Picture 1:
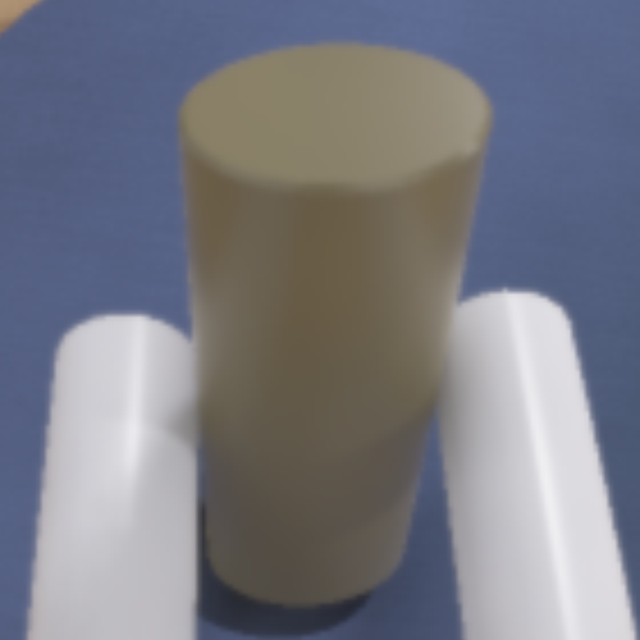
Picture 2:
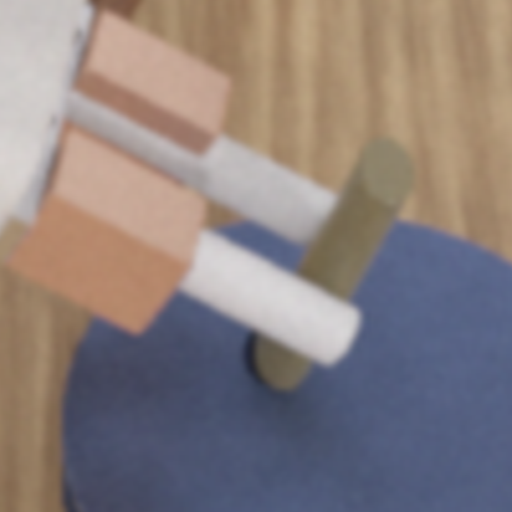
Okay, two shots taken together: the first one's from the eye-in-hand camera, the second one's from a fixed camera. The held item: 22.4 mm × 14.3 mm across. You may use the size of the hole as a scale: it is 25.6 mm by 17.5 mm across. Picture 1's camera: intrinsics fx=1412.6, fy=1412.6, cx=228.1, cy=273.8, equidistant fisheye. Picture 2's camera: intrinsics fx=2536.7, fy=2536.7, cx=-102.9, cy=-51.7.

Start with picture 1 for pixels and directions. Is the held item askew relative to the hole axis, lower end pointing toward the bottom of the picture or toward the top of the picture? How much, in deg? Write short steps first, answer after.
Lower end at x=306, y=549
50 mm back along its center line: x=324, y=300
If it were straight, that would be at x=365, y=458
The difference has a component of 164.3 px toward the top of the picture
At about 11.83 px/mm, that's 164.3 / 11.83 = 13.9 mm
Its rear end leans asin(13.9 / 50) = 16° that way, so its lower end points toward the bottom of the picture
Answer: down, 16°
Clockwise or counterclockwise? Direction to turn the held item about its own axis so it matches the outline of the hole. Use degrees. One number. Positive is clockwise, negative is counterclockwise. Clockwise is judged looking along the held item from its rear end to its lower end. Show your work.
Across its lower end, its midline runs from x=214, y=554 to x=398, y=542
Matched to the hole, that would run from x=214, y=540 to x=398, y=557
So it's rolled about 10° counterclockwise
Answer: 10
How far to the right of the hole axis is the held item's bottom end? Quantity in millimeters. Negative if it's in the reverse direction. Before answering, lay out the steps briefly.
Lower end at x=306, y=549, hole at x=267, y=562
Gap along the axis ≈ 2.1 mm
Pushed straight in, it lands at x=304, y=551
Its miss has a component of 37.1 px right
Scale that way ≈ 8.66 px/mm
Offset = 37.1 / 8.66 = 4.3 mm
Answer: 4.3
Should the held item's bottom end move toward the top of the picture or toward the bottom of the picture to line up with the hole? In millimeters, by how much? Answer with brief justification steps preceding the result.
Lower end at x=306, y=549, hole at x=267, y=562
Gap along the axis ≈ 2.1 mm
Pushed straight in, it lands at x=304, y=551
Its miss has a component of 10.8 px toward the top of the picture
Scale that way ≈ 8.55 px/mm
Offset = 10.8 / 8.55 = 1.3 mm
Answer: down, 1.3 mm
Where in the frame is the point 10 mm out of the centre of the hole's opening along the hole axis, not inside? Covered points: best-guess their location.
x=274, y=550
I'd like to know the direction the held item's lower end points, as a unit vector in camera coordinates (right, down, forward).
[0.02, 0.58, 0.81]
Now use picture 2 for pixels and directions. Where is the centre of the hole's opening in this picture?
x=278, y=348
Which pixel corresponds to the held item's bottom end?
x=281, y=356
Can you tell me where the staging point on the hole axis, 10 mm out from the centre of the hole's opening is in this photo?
x=280, y=323
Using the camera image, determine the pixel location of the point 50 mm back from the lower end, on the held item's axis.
x=352, y=232
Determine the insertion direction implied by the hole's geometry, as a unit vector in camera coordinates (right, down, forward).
[0.04, 0.75, 0.67]
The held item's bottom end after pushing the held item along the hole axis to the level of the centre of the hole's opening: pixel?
x=281, y=361
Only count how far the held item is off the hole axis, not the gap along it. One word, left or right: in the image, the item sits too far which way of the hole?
right
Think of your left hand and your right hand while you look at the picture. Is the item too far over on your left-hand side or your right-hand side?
It's too far over on the right-hand side.
